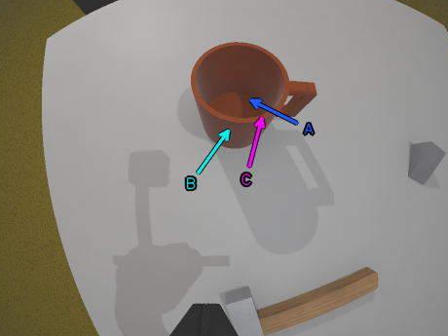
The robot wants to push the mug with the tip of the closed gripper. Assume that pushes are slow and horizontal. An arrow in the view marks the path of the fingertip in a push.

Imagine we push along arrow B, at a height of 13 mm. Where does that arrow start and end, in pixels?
From [198, 172] to [228, 130]

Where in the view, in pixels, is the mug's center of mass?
[243, 104]

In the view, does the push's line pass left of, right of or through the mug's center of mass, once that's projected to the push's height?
Through it

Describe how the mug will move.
It slides along with almost no turn.
